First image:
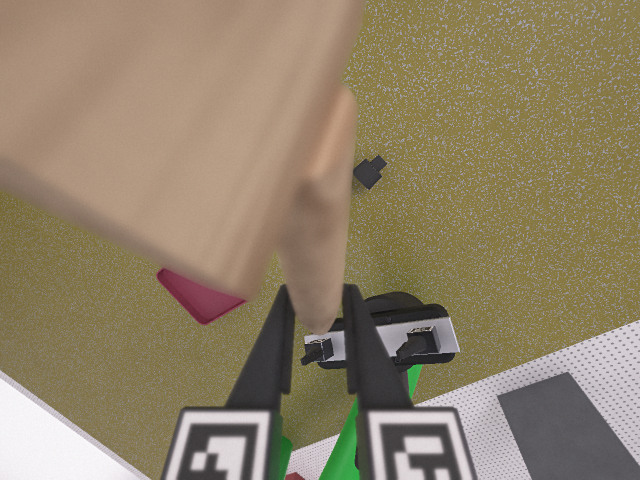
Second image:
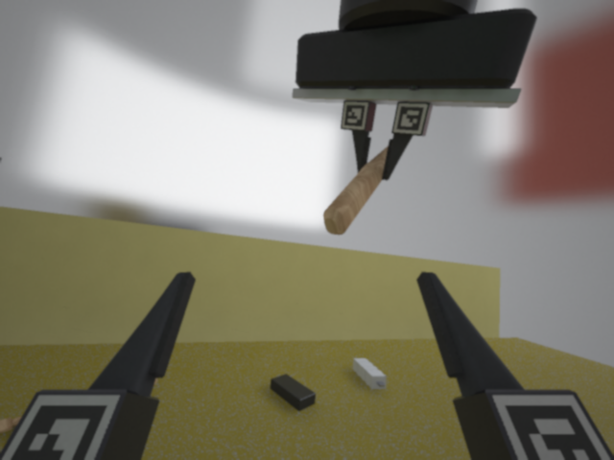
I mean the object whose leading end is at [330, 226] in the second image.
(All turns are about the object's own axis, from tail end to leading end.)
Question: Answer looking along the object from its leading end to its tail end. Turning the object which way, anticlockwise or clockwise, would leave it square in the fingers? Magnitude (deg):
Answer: clockwise, 17°
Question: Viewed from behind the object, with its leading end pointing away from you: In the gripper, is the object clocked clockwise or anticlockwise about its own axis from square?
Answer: clockwise
